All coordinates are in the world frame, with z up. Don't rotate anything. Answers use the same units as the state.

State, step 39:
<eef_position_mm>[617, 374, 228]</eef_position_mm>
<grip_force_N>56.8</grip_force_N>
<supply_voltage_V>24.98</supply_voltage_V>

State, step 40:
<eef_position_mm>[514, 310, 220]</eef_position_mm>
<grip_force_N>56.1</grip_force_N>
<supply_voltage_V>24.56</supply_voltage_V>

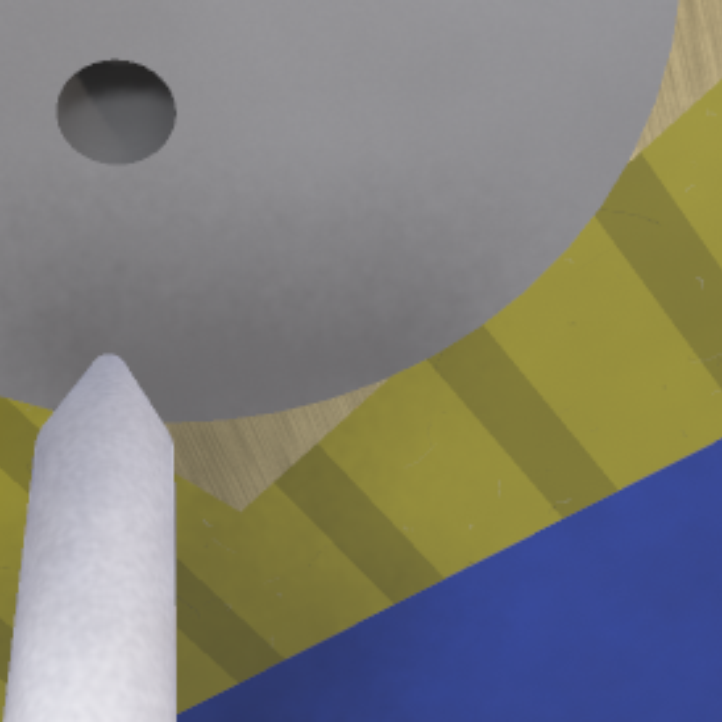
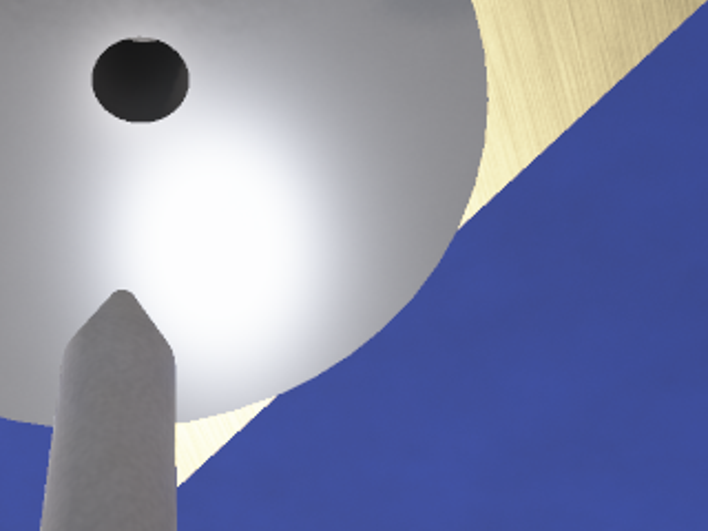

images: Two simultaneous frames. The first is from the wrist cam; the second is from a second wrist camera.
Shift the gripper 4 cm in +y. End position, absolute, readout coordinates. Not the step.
[514, 350, 220]

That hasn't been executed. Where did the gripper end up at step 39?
[617, 374, 228]

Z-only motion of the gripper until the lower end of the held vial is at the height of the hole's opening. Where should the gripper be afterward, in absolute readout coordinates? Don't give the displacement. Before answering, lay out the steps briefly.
Now at [514, 310, 220]
Move by [0, 0, -52]
x: 514 + 0 = 514
y: 310 + 0 = 310
z: 220 - 52 = 168
So: [514, 310, 168]
